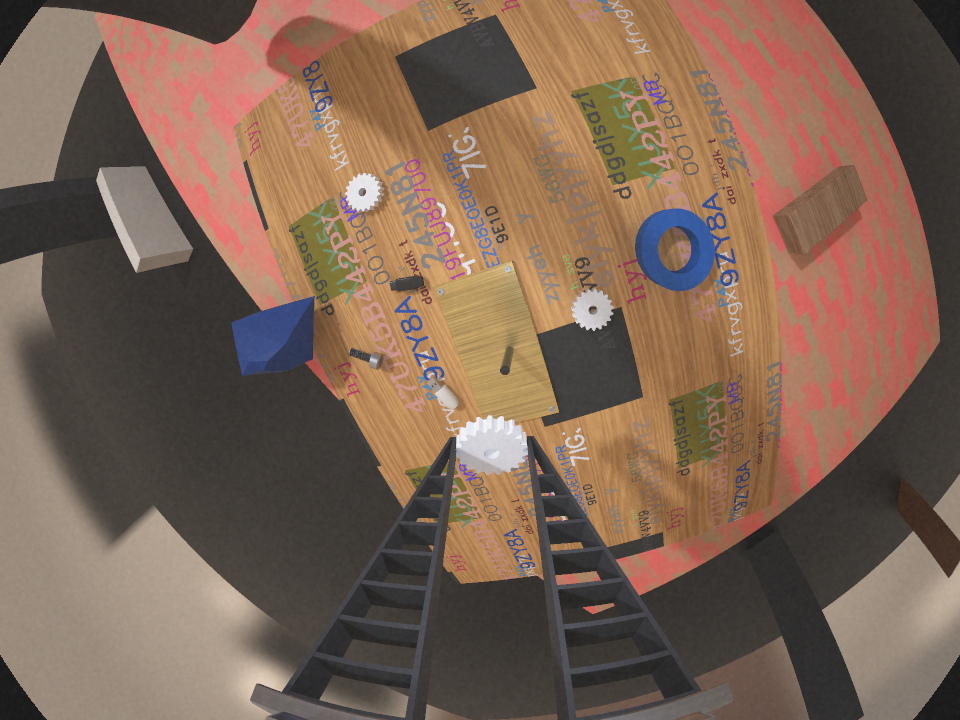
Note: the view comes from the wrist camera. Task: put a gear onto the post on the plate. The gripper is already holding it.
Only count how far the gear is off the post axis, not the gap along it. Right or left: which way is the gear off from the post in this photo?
It's off to the right.
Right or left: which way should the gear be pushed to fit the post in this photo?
It should be pushed to the left.
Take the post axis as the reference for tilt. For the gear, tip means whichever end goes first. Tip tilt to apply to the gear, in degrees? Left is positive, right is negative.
-10°
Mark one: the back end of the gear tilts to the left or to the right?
right
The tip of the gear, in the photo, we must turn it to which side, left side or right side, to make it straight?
right
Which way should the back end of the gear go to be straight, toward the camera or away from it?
Toward the camera, by 13°.
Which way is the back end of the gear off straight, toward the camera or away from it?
Away from the camera, by 13°.
